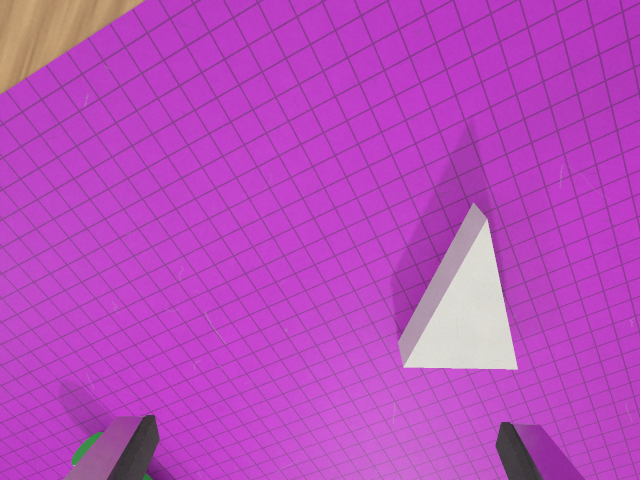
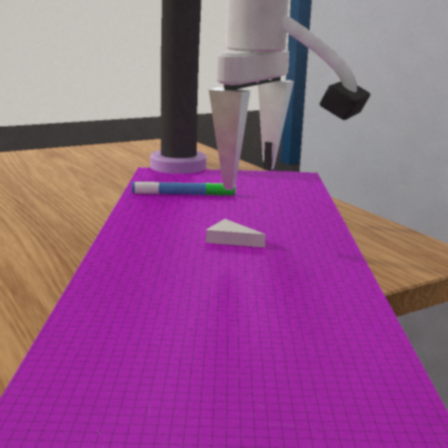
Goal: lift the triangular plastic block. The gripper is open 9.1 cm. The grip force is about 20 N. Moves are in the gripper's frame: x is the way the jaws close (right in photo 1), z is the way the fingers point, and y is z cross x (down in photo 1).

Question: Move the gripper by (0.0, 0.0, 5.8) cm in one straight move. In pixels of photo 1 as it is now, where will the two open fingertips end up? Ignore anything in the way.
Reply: (210, 306) and (445, 309)

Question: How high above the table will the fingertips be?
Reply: 0.0 cm

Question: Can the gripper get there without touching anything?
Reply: No.
